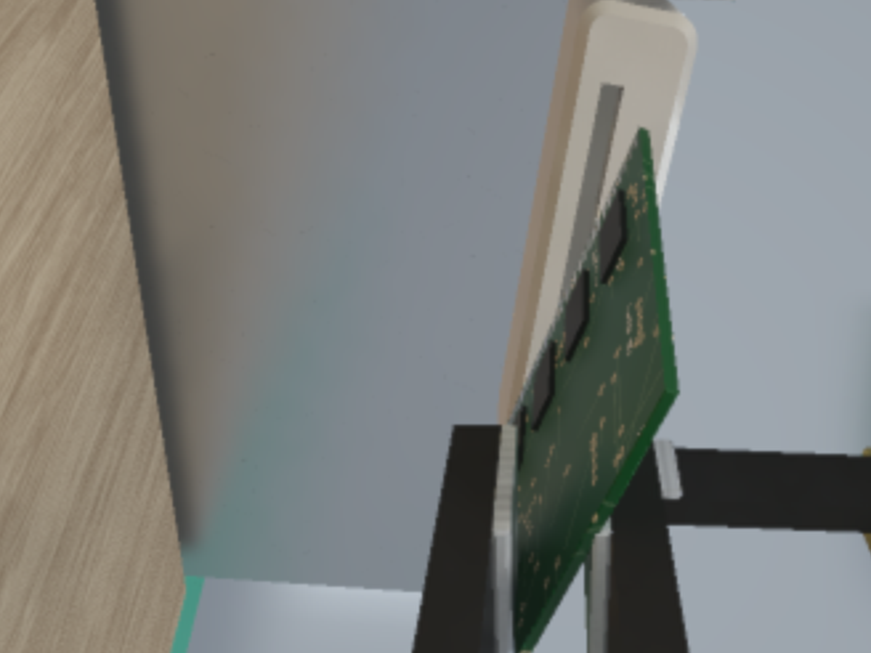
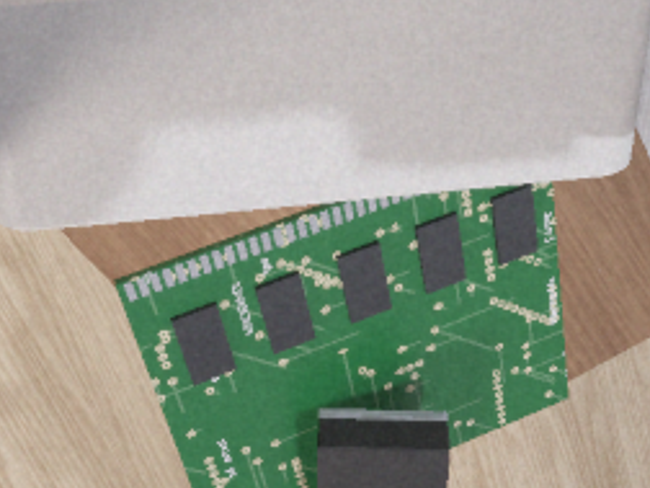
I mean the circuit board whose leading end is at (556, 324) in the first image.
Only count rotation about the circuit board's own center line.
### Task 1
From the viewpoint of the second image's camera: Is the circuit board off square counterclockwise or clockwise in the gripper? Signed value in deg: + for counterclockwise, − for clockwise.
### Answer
20.4

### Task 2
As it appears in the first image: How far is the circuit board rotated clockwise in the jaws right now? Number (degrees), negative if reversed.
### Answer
20.4

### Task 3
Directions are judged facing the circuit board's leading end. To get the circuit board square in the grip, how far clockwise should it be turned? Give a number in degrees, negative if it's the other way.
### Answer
20.4

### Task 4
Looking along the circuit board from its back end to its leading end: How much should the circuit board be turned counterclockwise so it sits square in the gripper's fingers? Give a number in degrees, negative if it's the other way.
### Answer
20.4

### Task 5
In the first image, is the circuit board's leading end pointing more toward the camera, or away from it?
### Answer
away
